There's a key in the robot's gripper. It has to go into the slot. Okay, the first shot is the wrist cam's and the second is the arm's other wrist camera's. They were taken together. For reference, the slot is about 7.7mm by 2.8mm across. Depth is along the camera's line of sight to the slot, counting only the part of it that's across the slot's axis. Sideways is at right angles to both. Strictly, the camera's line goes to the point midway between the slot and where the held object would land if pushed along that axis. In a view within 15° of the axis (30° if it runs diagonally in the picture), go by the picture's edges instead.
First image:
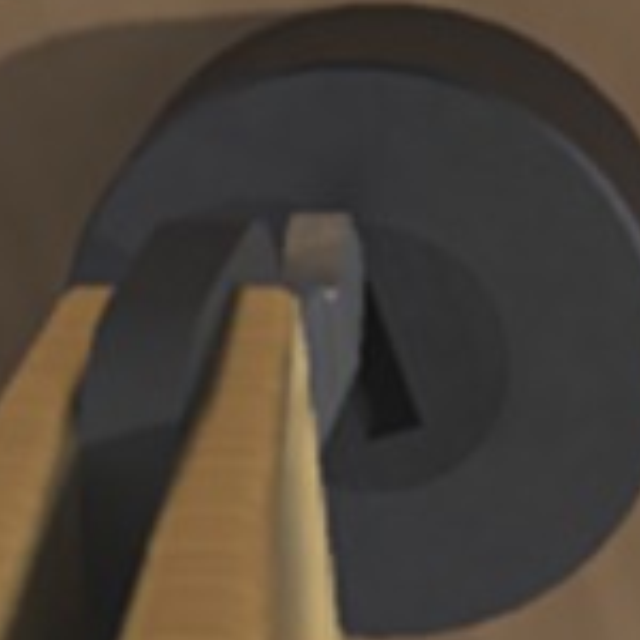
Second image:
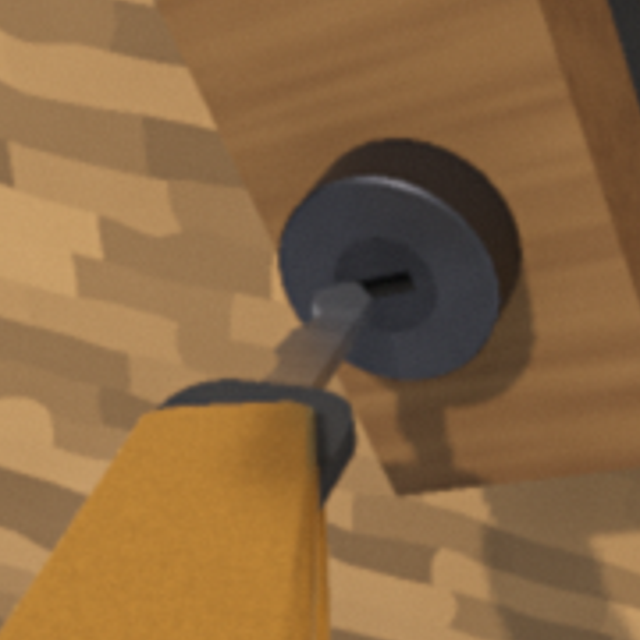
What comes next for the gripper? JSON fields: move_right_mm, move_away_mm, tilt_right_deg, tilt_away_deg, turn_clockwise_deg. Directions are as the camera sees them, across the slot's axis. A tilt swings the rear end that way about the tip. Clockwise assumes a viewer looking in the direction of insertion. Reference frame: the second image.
{"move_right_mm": 3.0, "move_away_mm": -3.7, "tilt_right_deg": 0, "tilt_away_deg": 0, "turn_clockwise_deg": -17}
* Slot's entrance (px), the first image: (367, 360)
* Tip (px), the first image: (334, 269)
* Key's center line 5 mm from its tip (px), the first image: (318, 302)
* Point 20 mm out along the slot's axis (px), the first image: (301, 514)
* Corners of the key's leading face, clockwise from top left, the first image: (305, 247), (360, 247), (363, 292), (308, 292)
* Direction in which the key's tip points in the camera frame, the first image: [0.00, -0.36, 0.93]
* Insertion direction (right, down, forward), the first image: [0.00, -0.36, 0.93]
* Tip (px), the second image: (352, 292)
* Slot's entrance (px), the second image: (385, 285)
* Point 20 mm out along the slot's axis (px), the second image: (327, 373)
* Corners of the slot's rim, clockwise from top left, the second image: (354, 281), (408, 270), (416, 290), (363, 300)
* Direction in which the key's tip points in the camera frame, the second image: [0.27, -0.59, 0.76]
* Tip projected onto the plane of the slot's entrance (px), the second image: (352, 291)
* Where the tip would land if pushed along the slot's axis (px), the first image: (335, 268)
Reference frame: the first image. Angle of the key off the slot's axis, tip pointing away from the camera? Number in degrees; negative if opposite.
0
